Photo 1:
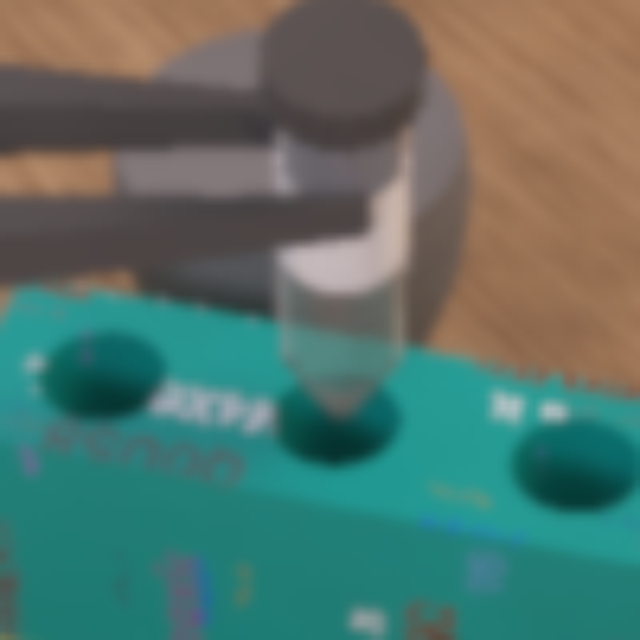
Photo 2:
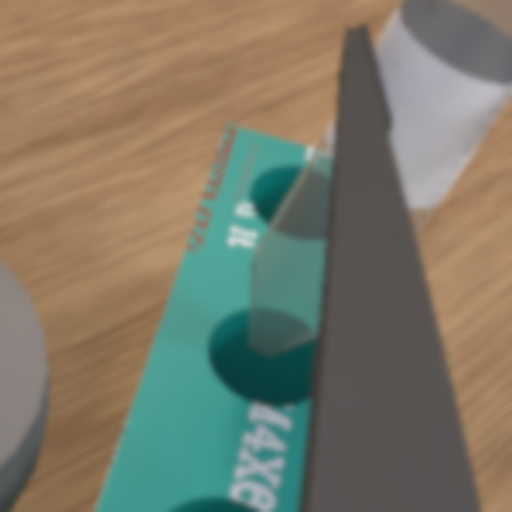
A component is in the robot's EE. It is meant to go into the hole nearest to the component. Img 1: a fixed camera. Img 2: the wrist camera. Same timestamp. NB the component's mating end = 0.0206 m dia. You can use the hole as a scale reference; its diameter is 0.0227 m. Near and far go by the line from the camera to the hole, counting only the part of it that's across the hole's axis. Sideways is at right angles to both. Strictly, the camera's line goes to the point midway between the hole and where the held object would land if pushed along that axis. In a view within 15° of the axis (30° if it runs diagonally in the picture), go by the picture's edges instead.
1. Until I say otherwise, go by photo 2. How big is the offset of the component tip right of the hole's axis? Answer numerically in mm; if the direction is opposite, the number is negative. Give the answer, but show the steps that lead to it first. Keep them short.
Tip at (263, 343), hole at (269, 355)
Gap along the axis ≈ 2.5 mm
Pushed straight in, it lands at (260, 351)
Its miss has a component of 10.1 px left
Scale that way ≈ 5.52 px/mm
Offset = 10.1 / 5.52 = 1.8 mm
Answer: -1.8
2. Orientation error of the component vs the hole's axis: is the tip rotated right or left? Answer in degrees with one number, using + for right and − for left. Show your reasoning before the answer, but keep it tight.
Tip at (263, 343)
50 mm back along its center line: (396, 145)
If it were straight, that would be at (341, 142)
The difference has a component of 53.1 px right
At about 6.71 px/mm, that's 53.1 / 6.71 = 7.9 mm
Its top leans asin(7.9 / 50) = 9° that way, so its tip points left
Answer: -9
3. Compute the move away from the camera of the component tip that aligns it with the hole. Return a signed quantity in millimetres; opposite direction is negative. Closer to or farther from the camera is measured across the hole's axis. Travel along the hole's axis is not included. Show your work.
Photo 2: tip at (263, 343), hole at (269, 355)
Photo 1: tip at (341, 403), hole at (336, 420)
Let g be the gap along the axis, d the offset away from photo 2's camera, and s the offset to the right in photo 2
s ≈ -1.8 mm
In photo 2 it looks 1.7 mm out along the axis: 0.62 g + 0.79 d + 0.01 s = 1.7
In photo 1 it looks 2.8 mm out along the axis: 0.7 g - 0.31 d - 0.65 s = 2.8
Solving: g = 2.4 mm, d = 0.3 mm
Answer: -0.3
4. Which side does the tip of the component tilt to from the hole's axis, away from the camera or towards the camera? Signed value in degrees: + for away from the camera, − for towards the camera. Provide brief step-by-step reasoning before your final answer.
Tip at (263, 343)
50 mm back along its center line: (396, 145)
If it were straight, that would be at (341, 142)
The difference has a component of 20.6 px away from the camera
At about 4.18 px/mm, that's 20.6 / 4.18 = 4.9 mm
Its top leans asin(4.9 / 50) = 6° that way, so its tip points towards the camera
Answer: -6
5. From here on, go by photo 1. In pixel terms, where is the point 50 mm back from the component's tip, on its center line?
(342, 229)
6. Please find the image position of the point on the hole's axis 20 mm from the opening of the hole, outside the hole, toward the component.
(333, 336)
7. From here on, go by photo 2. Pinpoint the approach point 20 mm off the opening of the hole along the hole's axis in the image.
(297, 288)
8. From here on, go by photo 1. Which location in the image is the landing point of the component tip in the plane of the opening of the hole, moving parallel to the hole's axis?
(341, 413)
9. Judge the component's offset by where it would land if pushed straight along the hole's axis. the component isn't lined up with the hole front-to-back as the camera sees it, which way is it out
back, away from the camera
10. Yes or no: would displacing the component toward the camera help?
Yes
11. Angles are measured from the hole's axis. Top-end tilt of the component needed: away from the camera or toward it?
The top end needs tilting 11° away from the camera.
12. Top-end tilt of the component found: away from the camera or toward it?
The top end is tilted 11° toward the camera.
